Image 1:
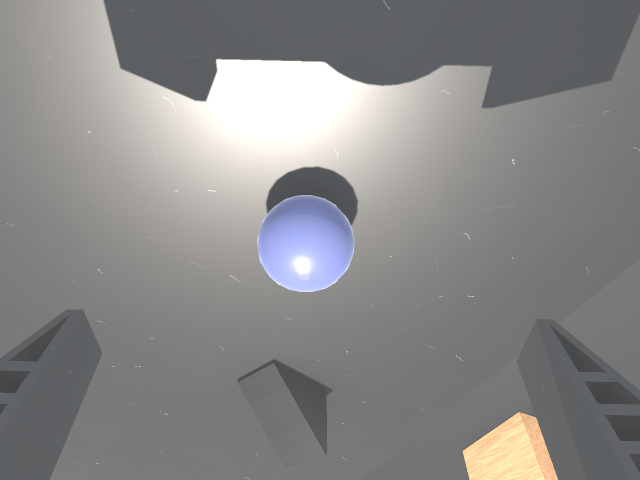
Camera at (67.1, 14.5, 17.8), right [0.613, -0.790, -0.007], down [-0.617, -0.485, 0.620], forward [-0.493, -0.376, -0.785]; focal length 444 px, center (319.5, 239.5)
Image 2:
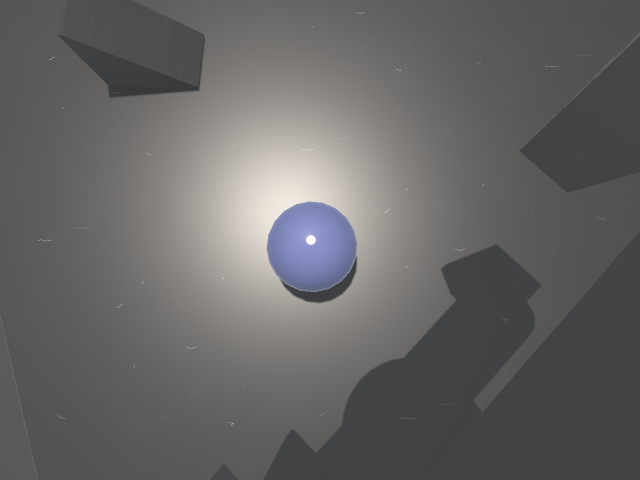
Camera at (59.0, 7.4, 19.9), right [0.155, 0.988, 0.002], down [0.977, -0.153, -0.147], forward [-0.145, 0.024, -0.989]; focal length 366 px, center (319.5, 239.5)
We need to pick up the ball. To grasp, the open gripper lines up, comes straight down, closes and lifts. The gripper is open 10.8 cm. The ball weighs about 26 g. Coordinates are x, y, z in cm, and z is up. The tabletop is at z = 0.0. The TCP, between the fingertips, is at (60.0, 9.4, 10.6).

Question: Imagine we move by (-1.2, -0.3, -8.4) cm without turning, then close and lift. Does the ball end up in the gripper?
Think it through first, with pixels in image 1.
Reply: Open fingertips: (173, 191) and (434, 197)
Their height above the table: 2.3 cm
Way in: clear.
The fingers overlap it by 0.9 cm from their tips.
They meet a corner or a slope.
That's too steep for friction to hold.
Answer: No
